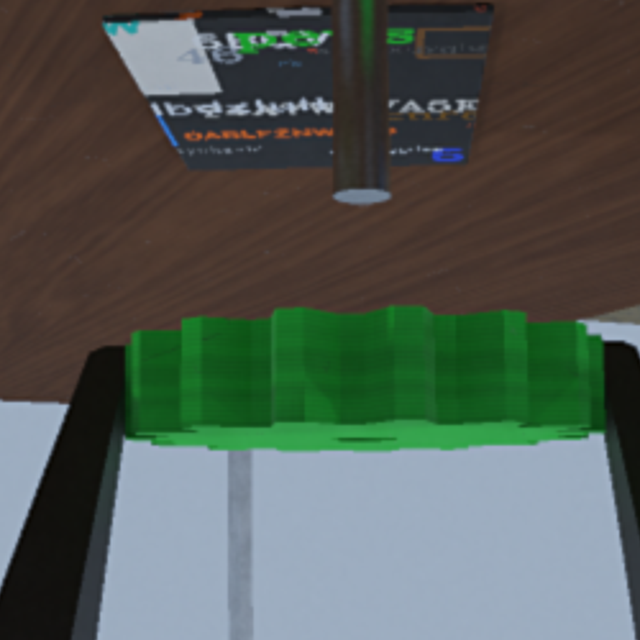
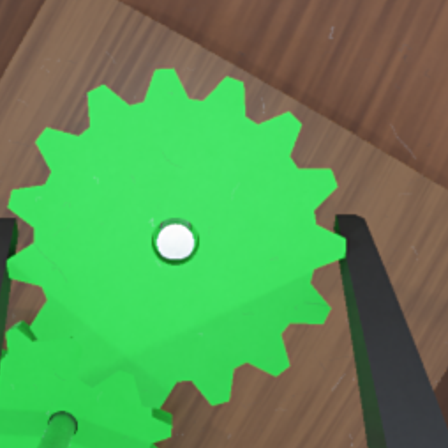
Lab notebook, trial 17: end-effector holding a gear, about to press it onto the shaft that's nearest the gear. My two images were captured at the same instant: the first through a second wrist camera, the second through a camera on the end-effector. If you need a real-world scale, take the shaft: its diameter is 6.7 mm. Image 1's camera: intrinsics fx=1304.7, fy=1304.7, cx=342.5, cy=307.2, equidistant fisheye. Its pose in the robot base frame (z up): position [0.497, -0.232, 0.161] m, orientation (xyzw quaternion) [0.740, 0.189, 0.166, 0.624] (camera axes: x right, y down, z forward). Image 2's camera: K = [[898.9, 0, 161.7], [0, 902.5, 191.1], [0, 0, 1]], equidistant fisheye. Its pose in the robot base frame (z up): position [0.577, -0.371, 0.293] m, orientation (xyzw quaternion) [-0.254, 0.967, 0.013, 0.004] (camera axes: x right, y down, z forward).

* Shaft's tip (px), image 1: [362, 196]
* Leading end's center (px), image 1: [363, 344]
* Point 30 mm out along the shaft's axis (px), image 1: [365, 457]
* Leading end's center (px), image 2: [175, 236]
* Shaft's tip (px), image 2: [175, 242]
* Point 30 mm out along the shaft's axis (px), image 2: [175, 258]
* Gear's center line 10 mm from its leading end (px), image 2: [175, 241]
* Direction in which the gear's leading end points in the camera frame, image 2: [0.02, -0.02, 1.00]
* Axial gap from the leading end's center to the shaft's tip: 17.0 mm
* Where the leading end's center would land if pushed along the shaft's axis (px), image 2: [175, 230]
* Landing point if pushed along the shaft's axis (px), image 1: [362, 201]
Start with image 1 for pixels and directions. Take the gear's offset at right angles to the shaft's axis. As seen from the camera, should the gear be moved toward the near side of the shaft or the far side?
near
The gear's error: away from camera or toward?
Away from the camera.
